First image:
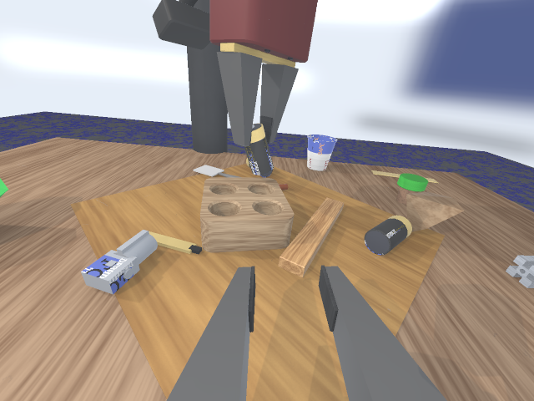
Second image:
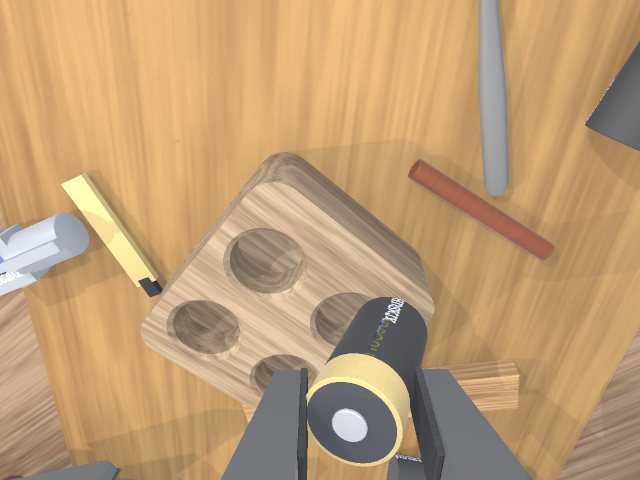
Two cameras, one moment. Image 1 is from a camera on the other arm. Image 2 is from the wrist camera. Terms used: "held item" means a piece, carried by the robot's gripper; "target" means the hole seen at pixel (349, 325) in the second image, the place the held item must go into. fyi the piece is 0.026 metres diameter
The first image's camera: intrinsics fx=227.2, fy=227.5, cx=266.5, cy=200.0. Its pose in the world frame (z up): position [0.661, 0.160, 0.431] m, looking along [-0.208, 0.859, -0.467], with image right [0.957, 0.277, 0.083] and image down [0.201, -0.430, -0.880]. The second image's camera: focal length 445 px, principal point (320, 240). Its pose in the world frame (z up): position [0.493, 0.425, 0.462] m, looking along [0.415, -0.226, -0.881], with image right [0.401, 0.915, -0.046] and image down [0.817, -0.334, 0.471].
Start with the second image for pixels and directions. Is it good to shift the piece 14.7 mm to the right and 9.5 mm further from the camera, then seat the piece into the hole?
No. That move goes the wrong way. Swing the piece's rear end 15.9 deg to the right and 12.5 deg further from the camera, pivoting on its leading end. Shift the piece 14.7 mm to the left and 9.5 mm further from the camera. Then push it straight in.
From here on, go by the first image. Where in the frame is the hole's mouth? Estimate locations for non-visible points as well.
(261, 188)
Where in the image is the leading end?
(262, 169)
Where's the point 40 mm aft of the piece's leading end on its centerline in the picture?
(253, 136)
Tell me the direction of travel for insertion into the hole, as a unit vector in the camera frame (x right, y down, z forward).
[-0.08, 0.88, 0.47]
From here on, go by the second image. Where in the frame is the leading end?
(389, 330)
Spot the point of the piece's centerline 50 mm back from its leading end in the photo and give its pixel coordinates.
(350, 423)
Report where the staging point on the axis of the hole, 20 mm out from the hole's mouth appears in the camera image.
(350, 361)
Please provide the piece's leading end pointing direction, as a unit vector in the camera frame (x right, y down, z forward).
[0.34, -0.28, 0.90]
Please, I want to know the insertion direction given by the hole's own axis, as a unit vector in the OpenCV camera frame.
[0.05, -0.47, 0.88]
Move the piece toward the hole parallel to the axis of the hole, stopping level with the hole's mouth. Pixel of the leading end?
(386, 303)
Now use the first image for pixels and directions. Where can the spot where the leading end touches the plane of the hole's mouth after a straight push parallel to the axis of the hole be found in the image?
(261, 182)
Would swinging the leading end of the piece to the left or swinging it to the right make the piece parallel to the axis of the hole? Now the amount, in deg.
left, 18.8 deg
